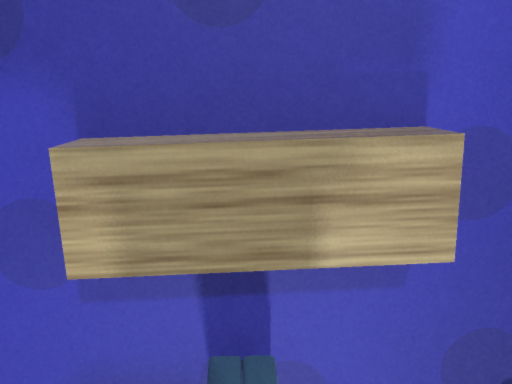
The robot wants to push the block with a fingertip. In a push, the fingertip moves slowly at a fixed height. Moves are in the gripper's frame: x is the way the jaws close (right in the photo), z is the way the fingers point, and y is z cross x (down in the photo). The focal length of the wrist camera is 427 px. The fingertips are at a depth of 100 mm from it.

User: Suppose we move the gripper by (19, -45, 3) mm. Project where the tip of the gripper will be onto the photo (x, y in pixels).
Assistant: (334, 197)

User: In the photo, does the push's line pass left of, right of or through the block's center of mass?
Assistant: Right of it

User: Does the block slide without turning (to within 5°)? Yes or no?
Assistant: No
